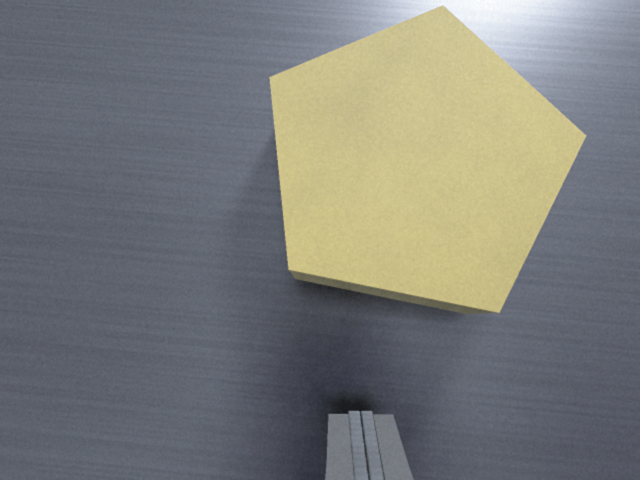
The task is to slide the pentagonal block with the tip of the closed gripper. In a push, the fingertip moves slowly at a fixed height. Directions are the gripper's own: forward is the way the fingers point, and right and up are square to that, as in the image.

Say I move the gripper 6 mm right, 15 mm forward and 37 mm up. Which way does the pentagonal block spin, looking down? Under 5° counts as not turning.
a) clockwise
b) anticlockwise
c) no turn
c
